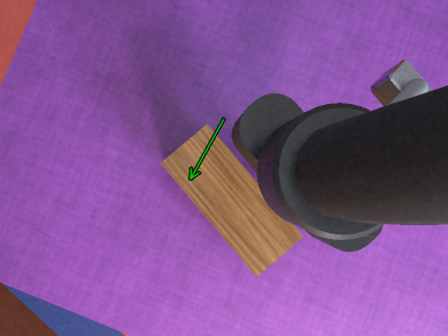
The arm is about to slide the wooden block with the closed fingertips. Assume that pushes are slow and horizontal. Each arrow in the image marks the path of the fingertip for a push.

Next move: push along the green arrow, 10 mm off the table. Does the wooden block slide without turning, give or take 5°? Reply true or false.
false
